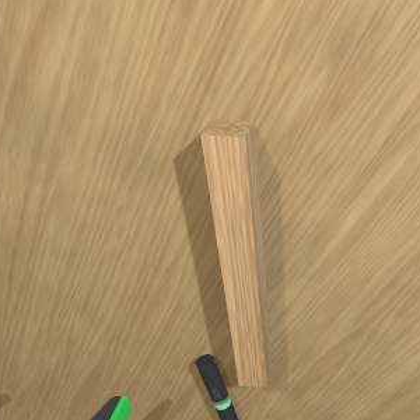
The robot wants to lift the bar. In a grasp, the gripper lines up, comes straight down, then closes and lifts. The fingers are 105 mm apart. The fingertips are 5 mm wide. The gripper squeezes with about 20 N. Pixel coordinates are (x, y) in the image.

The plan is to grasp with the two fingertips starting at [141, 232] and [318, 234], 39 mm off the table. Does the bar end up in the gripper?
No
